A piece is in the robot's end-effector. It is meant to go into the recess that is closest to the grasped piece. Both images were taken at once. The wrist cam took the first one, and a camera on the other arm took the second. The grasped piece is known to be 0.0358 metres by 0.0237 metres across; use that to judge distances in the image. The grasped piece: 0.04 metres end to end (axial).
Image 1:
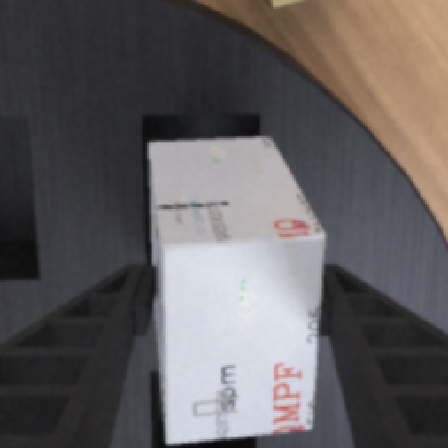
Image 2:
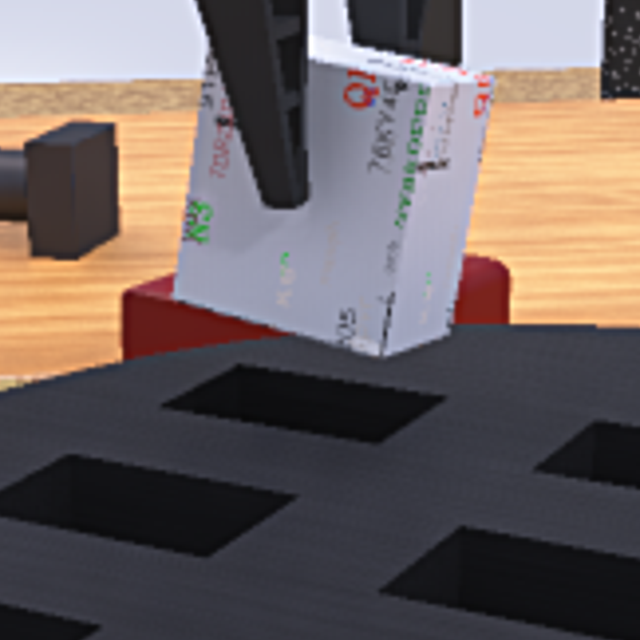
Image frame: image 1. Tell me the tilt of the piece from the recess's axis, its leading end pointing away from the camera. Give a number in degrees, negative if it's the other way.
-7
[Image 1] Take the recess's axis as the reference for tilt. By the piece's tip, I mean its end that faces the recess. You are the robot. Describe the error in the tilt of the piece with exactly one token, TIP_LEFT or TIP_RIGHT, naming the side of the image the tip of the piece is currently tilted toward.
TIP_LEFT
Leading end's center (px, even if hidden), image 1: (209, 221)
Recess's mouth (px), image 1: (202, 198)
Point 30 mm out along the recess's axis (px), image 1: (202, 253)
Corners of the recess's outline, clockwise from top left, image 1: (141, 115), (260, 114), (258, 275), (146, 277)
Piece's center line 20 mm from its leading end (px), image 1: (223, 274)
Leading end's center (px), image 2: (311, 319)
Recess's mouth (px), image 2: (304, 402)
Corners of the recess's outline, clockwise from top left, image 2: (156, 407), (238, 363), (450, 397), (378, 445)
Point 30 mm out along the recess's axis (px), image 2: (304, 210)
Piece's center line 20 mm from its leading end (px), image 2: (332, 189)
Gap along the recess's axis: 13 mm
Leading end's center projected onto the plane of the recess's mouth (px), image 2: (311, 399)
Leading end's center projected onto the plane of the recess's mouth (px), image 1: (209, 199)
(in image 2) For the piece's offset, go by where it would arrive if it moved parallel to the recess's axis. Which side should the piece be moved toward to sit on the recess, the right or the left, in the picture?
left
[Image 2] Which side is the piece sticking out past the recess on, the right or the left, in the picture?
right
